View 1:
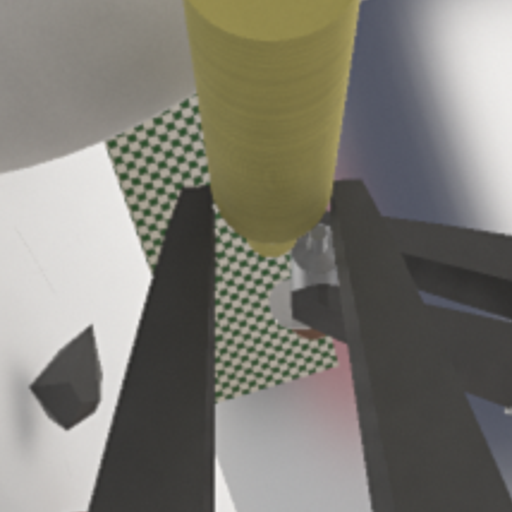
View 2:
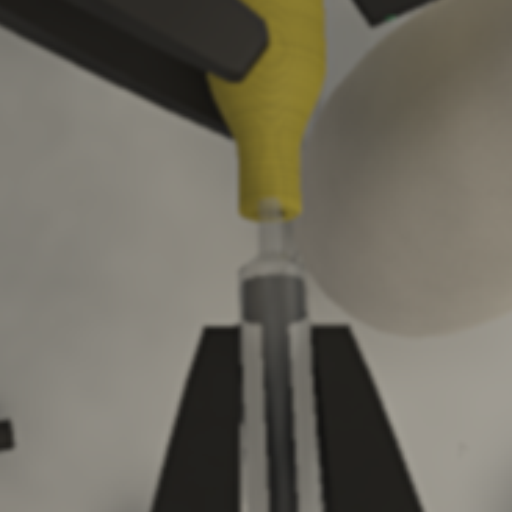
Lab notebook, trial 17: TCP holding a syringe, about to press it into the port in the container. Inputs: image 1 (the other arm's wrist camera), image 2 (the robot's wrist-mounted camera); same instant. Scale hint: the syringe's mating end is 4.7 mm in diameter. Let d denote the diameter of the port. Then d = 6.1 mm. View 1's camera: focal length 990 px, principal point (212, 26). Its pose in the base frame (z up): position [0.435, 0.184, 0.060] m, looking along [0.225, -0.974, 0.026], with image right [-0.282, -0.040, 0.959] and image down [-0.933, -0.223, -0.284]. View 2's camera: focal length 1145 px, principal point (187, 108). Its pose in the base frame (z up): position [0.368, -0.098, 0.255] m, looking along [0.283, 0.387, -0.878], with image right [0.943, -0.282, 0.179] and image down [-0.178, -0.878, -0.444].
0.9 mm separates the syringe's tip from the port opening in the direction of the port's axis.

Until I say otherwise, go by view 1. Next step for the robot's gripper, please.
Shift the syringe 10.1 mm left and 1.1 mm closer to the camera. Then guide it straight in.
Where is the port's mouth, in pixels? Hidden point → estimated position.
(271, 232)
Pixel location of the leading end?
(317, 232)
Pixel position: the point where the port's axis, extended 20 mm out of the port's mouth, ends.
(271, 258)
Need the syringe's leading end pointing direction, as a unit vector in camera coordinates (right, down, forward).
[-0.07, -0.47, -0.88]
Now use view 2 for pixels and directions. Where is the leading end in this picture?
(269, 201)
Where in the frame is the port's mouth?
(269, 214)
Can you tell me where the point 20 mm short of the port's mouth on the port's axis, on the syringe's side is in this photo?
(272, 322)
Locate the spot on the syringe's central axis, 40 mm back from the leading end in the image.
(280, 437)
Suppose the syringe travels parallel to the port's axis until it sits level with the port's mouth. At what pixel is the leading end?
(269, 196)
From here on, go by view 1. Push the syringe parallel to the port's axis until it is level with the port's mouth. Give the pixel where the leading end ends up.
(318, 231)
